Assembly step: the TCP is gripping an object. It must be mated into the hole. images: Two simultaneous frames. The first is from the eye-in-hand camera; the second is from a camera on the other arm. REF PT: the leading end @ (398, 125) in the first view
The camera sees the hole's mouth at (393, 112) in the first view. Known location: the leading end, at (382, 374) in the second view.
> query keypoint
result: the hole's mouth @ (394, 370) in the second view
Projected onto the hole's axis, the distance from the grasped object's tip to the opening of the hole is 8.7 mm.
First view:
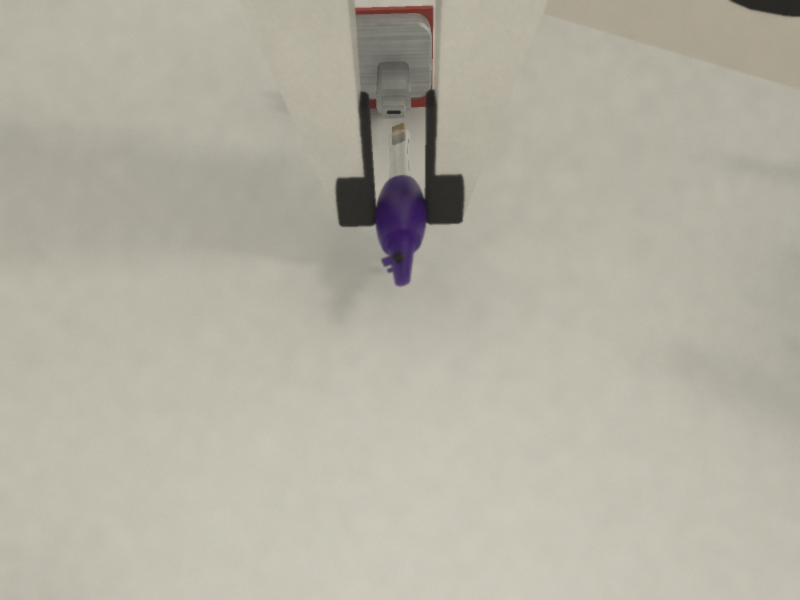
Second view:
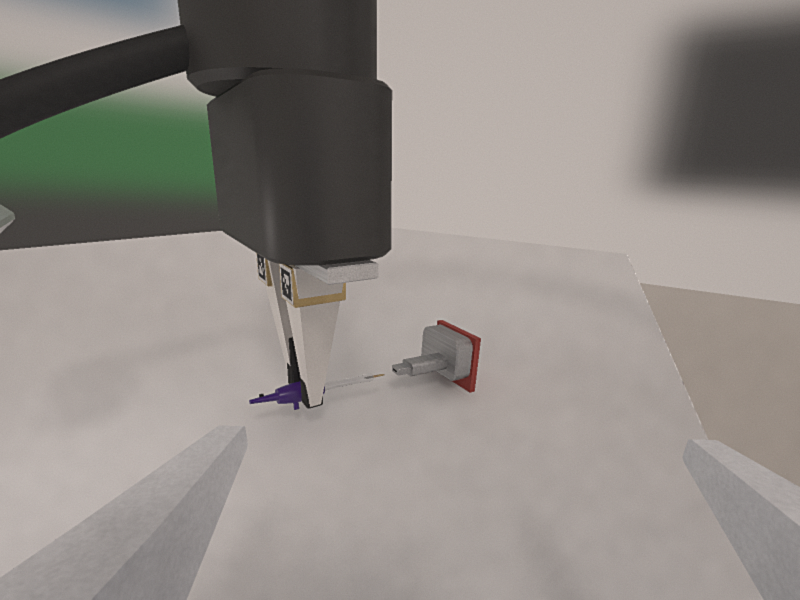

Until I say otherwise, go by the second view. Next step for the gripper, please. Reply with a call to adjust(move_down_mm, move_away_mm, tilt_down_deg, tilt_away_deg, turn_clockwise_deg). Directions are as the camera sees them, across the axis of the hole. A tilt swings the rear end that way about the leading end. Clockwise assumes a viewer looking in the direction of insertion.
adjust(-1.0, 0.9, 0, 0, 20)
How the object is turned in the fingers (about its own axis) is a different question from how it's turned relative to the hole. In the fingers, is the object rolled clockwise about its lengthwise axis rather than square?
No
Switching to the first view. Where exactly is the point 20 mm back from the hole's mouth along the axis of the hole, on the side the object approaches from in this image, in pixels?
(394, 141)
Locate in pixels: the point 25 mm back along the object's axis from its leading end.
(399, 166)
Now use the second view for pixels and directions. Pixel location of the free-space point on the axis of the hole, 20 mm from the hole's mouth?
(364, 376)
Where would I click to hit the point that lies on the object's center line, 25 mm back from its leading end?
(342, 382)
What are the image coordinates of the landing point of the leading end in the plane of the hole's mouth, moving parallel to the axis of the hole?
(395, 371)
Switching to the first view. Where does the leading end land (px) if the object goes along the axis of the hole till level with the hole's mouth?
(398, 113)
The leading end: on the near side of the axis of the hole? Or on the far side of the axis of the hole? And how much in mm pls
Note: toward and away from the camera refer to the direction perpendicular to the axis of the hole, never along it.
0.4 mm to the far side
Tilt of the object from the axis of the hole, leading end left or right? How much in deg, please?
0 degrees
